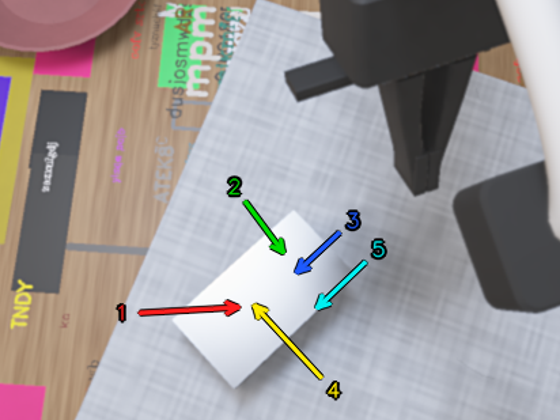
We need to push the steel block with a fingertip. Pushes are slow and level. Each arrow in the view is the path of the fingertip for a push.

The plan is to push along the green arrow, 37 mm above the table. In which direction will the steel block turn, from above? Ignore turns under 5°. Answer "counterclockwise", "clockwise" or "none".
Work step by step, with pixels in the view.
The push goes from (245, 202) to (282, 251).
In the view, it goes mostly down.
The center of mass is at (264, 300).
The push's line passes right of the center of mass.
Pushing down, right of the center of mass, turns it clockwise.
Answer: clockwise
